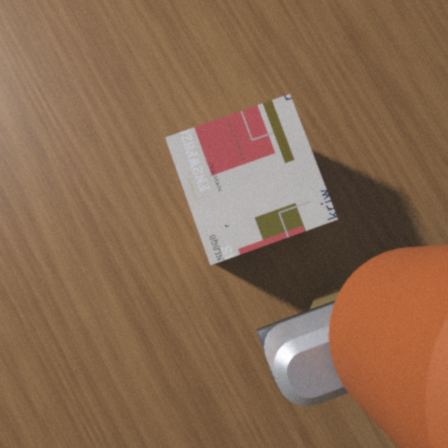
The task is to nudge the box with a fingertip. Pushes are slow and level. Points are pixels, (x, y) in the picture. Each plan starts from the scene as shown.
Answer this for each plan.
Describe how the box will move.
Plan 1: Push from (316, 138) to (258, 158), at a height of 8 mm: It slides, and turns counterclockwise by about 25° (seen from above).
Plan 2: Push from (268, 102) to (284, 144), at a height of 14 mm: It slides, and turns clockwise by about 10° (seen from above).
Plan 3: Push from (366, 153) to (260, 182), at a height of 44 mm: It slides along with almost no turn.
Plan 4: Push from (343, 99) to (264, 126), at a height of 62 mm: It slides, and turns counterclockwise by about 15° (seen from above).
